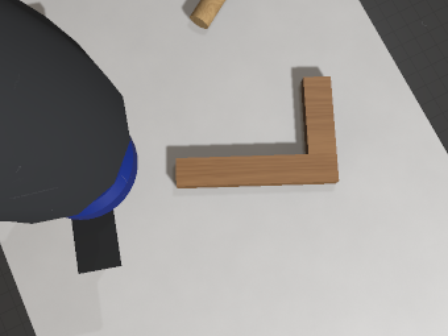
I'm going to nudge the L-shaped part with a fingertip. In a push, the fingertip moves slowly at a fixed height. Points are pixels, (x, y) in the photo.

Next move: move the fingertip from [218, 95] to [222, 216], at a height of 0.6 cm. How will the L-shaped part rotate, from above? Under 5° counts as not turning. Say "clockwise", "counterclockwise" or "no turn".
counterclockwise

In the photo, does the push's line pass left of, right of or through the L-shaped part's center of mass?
Left of it

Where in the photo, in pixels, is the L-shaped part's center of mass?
[277, 152]

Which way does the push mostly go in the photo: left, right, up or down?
down
